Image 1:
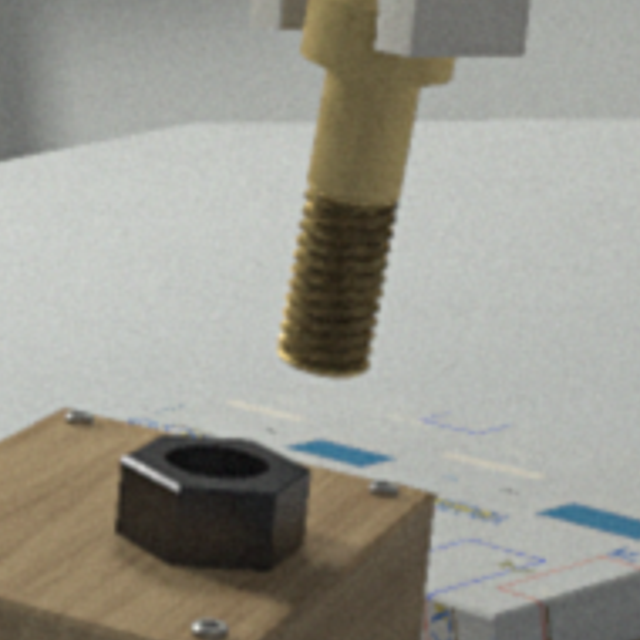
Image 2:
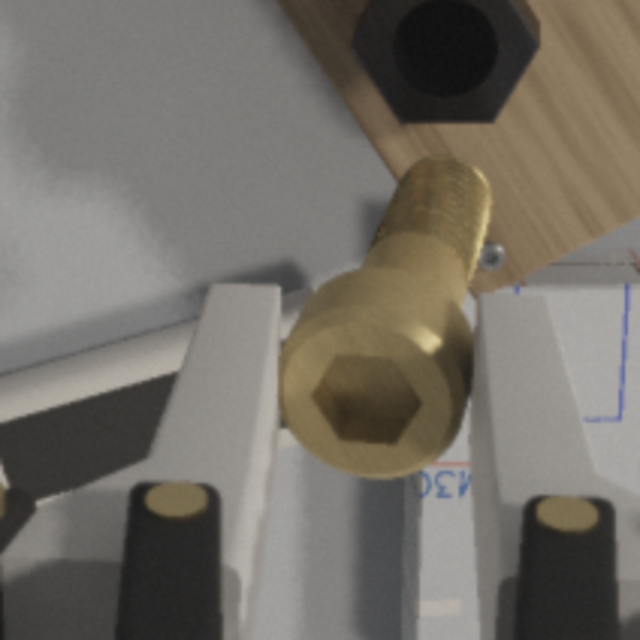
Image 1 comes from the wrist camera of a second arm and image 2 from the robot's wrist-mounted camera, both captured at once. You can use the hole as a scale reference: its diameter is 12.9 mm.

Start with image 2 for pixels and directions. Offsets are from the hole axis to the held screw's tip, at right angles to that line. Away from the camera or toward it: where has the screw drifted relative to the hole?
Away from it
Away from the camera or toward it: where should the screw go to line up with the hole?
Toward it
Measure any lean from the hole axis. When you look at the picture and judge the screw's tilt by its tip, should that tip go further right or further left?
The tip should go further left.
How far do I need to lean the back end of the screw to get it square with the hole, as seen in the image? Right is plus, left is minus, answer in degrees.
7°
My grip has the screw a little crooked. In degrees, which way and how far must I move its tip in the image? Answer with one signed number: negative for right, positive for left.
7°
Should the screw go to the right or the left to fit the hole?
It should go to the left.
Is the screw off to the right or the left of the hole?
It's off to the right.
